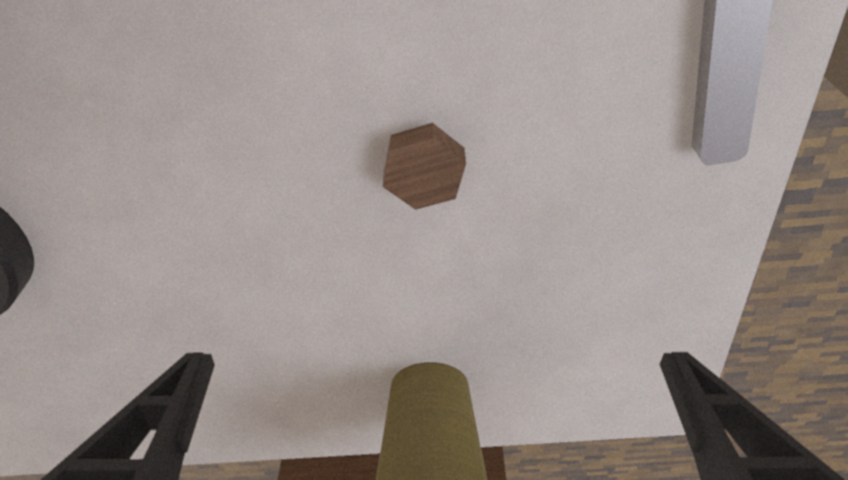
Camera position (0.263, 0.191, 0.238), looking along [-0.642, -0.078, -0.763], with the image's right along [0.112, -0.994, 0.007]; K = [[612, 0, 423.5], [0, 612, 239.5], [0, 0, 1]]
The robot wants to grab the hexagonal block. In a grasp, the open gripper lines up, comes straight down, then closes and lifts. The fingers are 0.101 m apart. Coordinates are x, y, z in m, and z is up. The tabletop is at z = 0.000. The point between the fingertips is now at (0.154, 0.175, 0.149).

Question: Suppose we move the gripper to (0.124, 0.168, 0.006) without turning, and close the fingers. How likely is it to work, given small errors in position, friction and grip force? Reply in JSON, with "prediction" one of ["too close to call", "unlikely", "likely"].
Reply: {"prediction": "too close to call"}

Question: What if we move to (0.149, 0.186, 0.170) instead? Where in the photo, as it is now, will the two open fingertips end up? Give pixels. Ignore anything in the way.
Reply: (136, 450) and (629, 449)

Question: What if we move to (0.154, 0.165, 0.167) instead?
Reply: (238, 430) and (730, 429)

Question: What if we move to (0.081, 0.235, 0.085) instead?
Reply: (114, 335) and (384, 335)

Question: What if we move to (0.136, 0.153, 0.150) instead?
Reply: (311, 413) and (719, 412)
